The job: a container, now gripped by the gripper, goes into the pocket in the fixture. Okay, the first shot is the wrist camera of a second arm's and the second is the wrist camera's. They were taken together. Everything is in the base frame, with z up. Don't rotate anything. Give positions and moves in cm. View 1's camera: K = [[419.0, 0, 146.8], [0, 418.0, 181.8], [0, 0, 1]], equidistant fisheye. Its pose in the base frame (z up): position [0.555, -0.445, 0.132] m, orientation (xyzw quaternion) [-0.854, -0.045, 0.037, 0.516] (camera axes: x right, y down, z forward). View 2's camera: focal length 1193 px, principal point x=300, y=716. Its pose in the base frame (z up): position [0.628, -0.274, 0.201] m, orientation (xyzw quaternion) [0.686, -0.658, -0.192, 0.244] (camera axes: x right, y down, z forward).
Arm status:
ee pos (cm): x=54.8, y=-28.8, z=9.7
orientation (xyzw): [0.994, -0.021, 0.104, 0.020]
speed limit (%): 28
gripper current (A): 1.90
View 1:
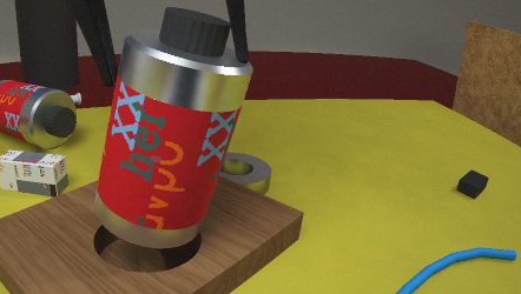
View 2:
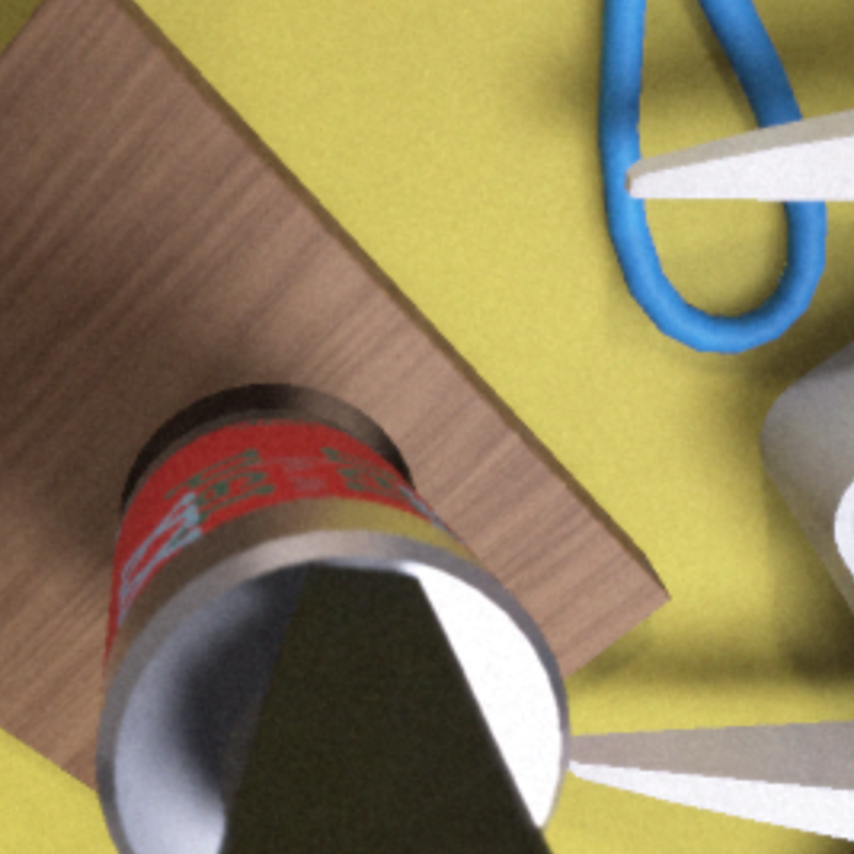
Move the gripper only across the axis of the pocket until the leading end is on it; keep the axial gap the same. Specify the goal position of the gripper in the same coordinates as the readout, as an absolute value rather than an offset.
x=54.8, y=-28.9, z=9.7
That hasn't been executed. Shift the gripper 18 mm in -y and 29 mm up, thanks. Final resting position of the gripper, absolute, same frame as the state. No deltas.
x=54.8, y=-30.6, z=12.6
